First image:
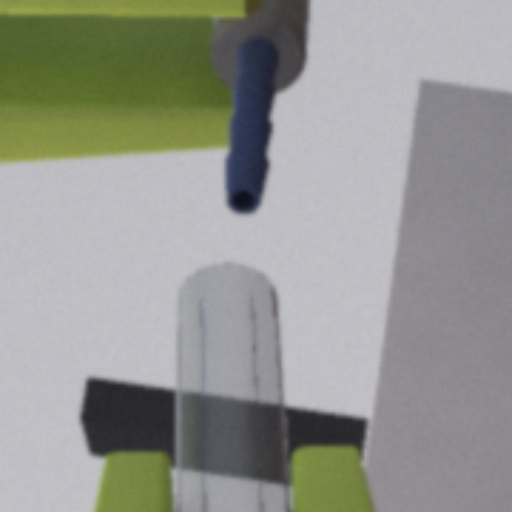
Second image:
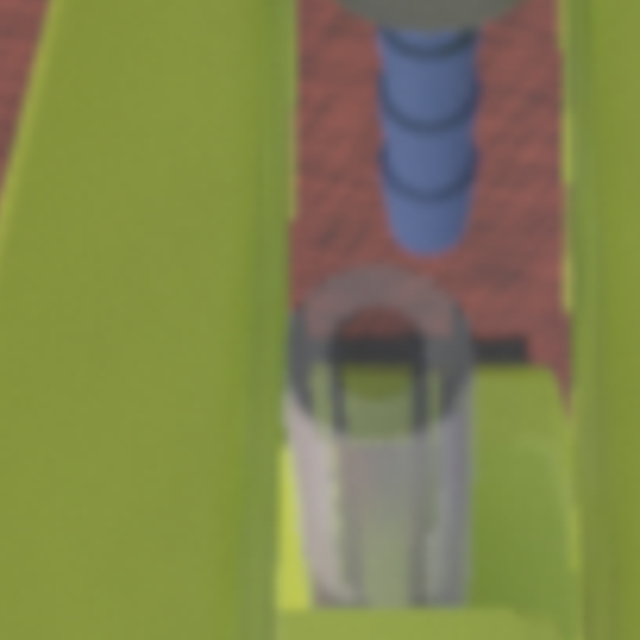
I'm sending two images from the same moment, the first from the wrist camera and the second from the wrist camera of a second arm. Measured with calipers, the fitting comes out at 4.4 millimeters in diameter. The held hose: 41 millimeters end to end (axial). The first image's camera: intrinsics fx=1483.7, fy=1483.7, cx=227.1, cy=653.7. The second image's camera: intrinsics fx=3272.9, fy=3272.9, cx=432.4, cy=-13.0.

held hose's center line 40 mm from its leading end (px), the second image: (388, 596)
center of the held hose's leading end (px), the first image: (227, 302)
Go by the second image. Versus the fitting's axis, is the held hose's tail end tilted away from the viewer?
yes
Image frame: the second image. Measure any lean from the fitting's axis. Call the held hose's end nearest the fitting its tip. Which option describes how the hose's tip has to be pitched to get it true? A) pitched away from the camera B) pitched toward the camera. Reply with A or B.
A
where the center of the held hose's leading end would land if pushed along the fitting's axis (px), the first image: (235, 220)
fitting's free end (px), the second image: (428, 220)
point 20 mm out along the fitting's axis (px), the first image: (229, 344)
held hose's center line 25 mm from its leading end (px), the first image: (233, 505)
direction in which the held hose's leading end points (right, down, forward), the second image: [0.00, -0.46, -0.89]
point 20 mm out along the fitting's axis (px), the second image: (428, 410)
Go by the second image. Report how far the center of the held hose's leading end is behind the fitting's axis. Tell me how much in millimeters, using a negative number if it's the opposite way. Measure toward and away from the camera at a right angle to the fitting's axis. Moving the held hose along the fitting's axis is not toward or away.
-1
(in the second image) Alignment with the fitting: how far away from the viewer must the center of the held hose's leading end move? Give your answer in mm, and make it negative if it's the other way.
1
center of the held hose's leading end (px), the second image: (377, 352)
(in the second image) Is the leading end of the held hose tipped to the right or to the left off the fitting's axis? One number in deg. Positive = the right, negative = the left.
-0.2
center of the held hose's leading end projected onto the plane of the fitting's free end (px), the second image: (374, 236)
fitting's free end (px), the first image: (243, 200)
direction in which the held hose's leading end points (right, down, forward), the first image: [-0.02, -0.81, 0.59]
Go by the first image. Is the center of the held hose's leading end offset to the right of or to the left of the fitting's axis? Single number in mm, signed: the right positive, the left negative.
-1
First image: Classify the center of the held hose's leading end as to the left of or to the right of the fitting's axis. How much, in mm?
left, 1 mm
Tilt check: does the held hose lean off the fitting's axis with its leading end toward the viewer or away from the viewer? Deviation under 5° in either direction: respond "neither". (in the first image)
neither
